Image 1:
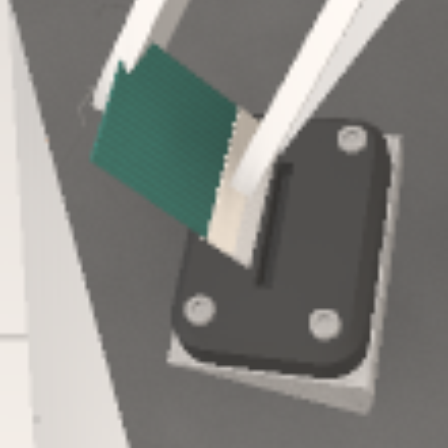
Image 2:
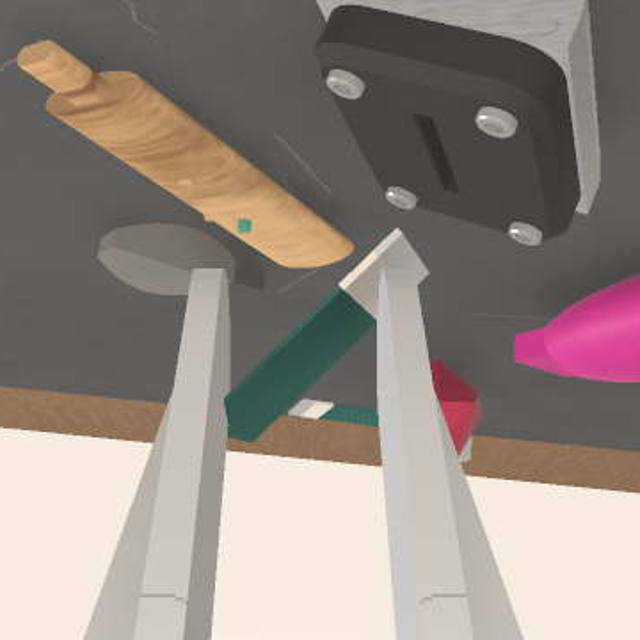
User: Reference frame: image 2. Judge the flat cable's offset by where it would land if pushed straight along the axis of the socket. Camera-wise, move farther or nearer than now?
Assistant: Nearer
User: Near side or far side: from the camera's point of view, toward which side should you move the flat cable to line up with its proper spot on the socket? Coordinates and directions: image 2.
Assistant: Near side
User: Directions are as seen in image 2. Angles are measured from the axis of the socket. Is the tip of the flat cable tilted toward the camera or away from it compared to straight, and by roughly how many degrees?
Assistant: Toward the camera, 13°
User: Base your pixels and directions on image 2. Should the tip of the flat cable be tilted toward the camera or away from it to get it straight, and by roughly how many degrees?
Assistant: Away from the camera, 13°
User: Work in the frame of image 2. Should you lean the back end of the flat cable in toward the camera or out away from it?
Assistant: toward
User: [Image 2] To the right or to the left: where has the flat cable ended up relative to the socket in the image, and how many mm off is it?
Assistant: To the right, 2 mm
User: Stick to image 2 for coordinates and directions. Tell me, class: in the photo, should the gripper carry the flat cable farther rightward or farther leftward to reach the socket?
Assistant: It should carry it farther leftward.
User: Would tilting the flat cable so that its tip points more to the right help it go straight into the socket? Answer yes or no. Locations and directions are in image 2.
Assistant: no
